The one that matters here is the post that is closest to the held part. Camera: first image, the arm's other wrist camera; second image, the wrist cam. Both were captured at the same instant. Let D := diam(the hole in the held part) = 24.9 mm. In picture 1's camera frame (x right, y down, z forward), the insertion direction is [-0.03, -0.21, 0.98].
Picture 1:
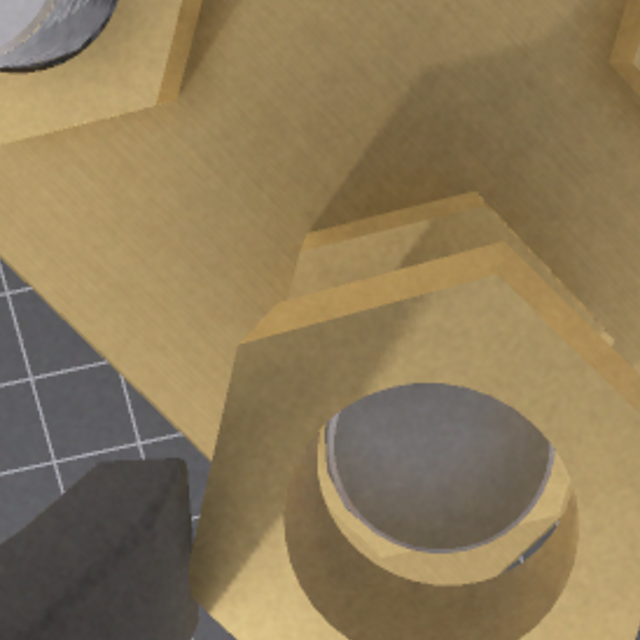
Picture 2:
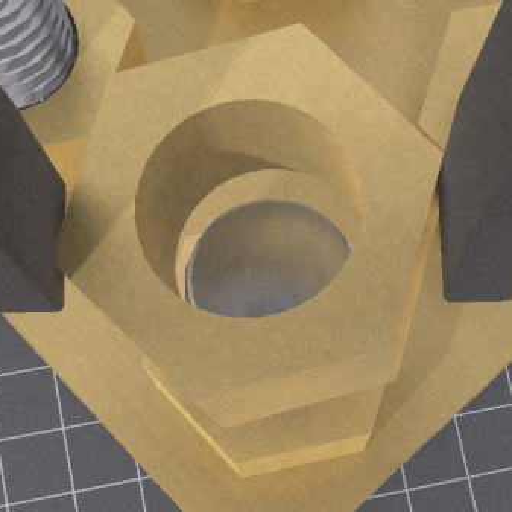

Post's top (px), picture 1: (442, 445)
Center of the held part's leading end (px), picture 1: (445, 462)
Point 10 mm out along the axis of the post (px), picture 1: (446, 470)
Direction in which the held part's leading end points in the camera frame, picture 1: [0.07, -0.23, 0.97]
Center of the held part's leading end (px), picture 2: (272, 261)
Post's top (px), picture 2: (273, 278)
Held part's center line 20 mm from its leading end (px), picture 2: (248, 208)
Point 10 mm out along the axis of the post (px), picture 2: (271, 254)
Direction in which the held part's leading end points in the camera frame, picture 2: [0.02, 0.16, 0.99]
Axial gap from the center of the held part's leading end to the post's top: 7.0 mm
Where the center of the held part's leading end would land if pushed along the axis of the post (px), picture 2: (273, 278)
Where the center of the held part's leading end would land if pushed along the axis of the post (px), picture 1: (442, 445)
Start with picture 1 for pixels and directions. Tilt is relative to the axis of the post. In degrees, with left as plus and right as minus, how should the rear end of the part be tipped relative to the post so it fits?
-5.9°
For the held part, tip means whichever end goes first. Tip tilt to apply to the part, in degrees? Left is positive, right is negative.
+5.9°
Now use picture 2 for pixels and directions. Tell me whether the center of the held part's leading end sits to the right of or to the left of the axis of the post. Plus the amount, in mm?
0.0 mm
